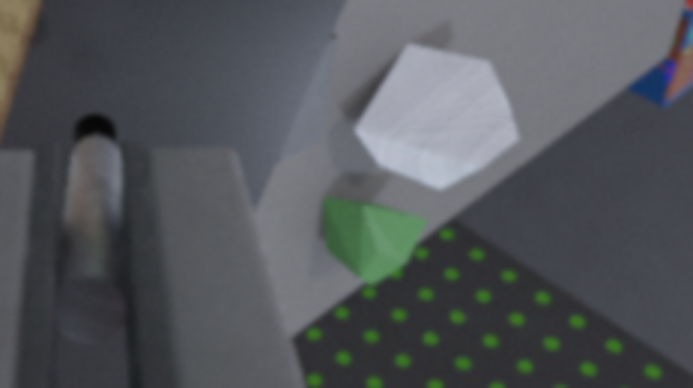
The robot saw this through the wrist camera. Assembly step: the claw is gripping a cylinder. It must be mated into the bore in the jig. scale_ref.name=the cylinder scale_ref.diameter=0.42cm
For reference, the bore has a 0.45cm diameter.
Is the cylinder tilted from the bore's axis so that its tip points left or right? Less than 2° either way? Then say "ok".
ok

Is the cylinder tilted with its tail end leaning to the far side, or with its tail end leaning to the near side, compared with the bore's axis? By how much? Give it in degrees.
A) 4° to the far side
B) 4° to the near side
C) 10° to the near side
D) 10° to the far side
C

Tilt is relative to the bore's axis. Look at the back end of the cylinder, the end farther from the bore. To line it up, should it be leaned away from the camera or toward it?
Away

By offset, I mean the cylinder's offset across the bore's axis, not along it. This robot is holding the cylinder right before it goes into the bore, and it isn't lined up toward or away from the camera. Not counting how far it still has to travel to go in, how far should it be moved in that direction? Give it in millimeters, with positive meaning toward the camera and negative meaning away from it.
-3.6 mm
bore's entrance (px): (94, 133)
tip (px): (96, 159)
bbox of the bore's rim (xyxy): [72, 113, 116, 153]
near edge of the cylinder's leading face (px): (95, 136)
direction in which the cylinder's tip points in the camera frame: [0.03, -0.25, 0.97]
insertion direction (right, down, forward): [0.00, -0.41, 0.91]

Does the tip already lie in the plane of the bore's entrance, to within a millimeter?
no
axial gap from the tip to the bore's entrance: 14.3 mm
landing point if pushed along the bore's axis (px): (94, 100)
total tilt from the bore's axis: 10°
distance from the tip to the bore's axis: 3.6 mm
